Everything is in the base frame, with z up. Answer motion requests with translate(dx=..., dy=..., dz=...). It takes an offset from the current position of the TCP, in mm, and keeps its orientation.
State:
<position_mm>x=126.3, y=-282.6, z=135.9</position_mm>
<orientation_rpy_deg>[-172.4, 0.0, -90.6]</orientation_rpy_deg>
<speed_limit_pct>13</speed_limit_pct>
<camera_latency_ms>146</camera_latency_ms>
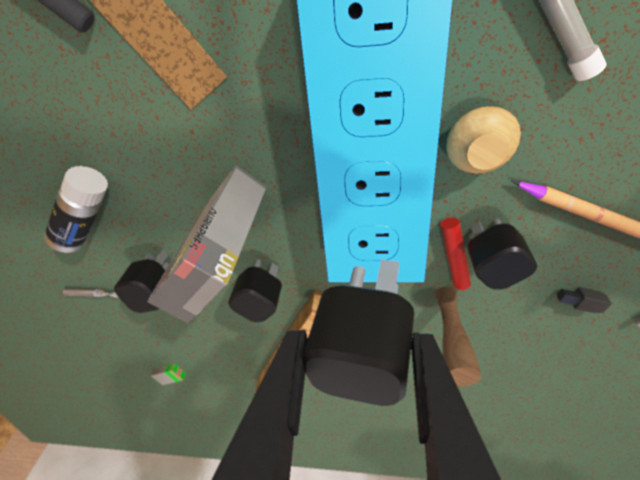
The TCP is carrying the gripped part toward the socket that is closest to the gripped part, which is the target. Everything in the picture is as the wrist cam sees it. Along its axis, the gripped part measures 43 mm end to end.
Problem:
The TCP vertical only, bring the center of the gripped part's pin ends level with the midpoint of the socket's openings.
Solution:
translate(dx=0.0, dy=0.0, dz=-72.8)

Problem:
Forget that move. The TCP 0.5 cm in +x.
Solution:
translate(dx=5.0, dy=0.0, dz=0.0)

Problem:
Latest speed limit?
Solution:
13%
